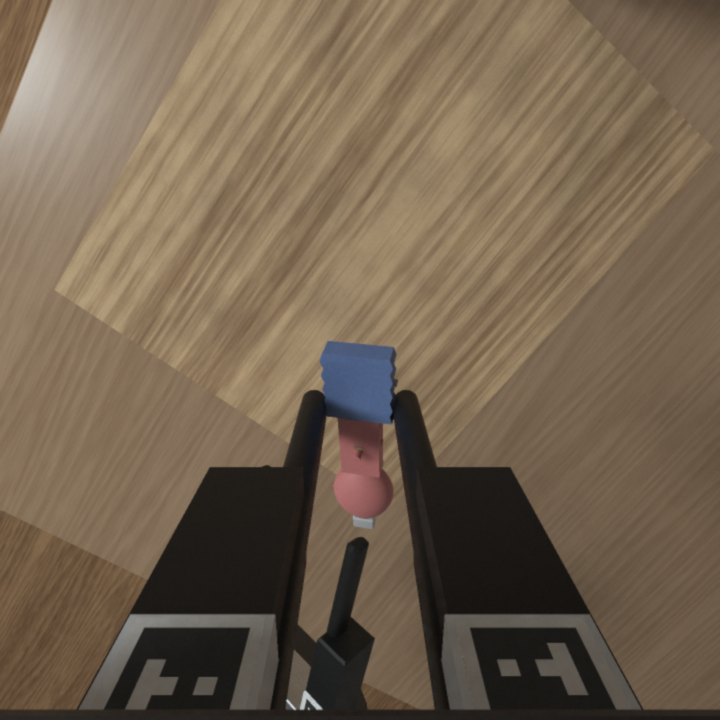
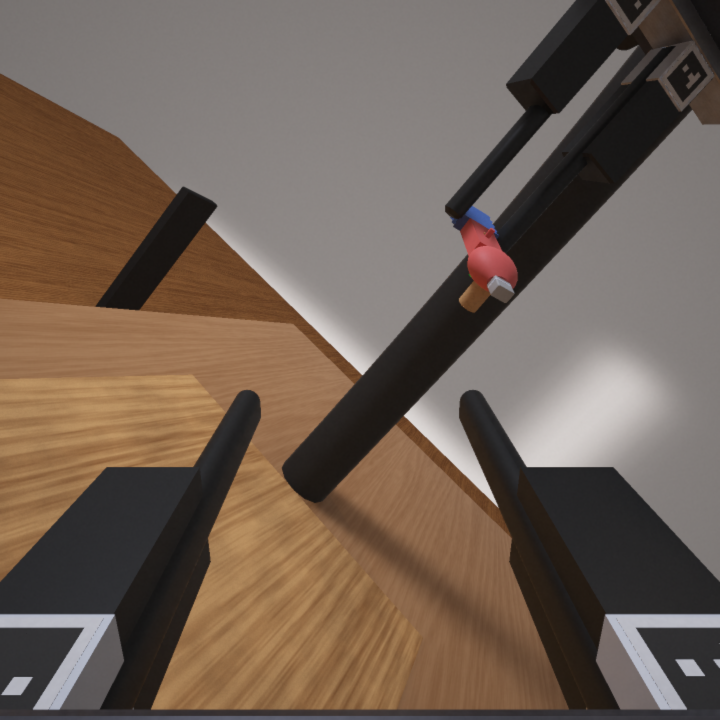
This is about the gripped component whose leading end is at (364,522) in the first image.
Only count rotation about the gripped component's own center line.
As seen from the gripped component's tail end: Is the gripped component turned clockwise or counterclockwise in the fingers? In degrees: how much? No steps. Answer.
Clockwise, 12 deg
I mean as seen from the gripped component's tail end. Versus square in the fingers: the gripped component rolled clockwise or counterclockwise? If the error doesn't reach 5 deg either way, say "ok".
Clockwise
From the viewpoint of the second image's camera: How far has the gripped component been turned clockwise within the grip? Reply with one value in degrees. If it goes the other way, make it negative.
-12
